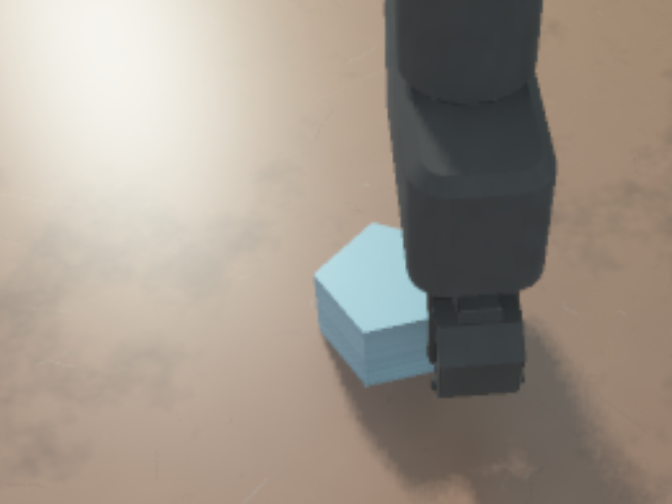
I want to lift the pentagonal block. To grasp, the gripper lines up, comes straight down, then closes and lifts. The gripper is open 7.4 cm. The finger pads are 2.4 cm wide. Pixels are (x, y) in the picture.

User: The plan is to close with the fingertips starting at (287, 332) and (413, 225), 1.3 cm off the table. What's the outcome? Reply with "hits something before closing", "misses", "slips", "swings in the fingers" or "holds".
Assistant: holds
